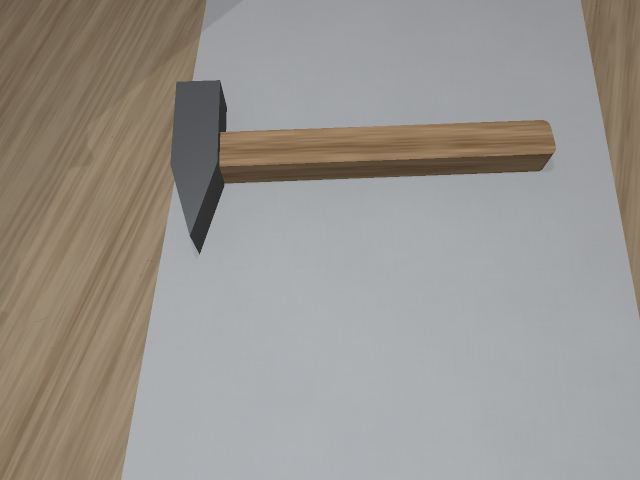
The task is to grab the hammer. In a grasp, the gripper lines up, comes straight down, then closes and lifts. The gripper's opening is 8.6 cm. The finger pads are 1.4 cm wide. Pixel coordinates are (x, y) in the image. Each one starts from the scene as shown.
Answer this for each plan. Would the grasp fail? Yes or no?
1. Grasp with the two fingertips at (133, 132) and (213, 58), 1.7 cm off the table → Yes
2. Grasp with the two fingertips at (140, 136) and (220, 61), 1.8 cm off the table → Yes
